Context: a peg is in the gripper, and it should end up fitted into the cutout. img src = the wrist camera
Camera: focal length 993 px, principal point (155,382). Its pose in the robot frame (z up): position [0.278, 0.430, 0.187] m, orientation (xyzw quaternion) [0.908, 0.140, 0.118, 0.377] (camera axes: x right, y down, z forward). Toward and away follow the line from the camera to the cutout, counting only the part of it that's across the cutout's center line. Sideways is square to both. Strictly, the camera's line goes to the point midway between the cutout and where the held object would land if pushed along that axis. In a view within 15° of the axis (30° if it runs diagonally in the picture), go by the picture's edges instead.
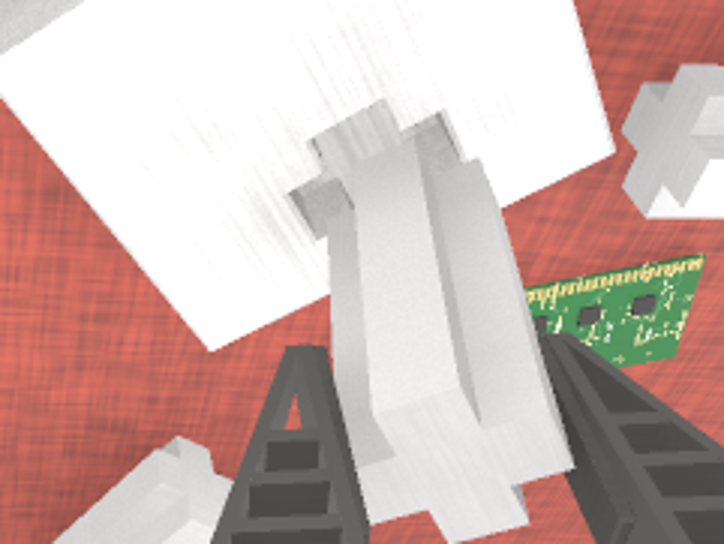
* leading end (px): (412,214)
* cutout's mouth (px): (377,182)
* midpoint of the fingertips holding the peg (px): (423,359)
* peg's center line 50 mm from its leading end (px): (441,394)
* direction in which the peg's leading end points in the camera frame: [0.10, -0.66, 0.74]
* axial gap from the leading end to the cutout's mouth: 13.3 mm
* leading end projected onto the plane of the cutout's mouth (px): (392,173)

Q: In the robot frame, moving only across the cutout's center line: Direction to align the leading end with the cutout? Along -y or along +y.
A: -y

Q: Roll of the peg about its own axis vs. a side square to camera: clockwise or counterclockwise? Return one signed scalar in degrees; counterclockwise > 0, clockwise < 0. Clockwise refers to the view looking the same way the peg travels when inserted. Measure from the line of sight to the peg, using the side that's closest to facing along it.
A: +13

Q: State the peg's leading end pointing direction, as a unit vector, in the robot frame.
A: [0.23, 0.00, -0.97]

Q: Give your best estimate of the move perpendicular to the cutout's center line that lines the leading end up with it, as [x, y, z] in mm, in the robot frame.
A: [-2.0, -2.7, 0.0]

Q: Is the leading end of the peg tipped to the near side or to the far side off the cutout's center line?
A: far side

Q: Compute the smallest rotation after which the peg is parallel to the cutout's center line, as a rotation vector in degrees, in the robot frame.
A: [0, 13, 0]

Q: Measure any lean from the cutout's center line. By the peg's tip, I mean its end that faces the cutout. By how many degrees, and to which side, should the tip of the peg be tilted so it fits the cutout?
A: 9° to the left

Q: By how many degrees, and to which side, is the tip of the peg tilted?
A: 9° to the right

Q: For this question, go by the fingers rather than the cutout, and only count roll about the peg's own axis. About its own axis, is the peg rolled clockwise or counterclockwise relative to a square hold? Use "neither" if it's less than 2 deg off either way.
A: counterclockwise

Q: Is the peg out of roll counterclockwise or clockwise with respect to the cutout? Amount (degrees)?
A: 0 deg
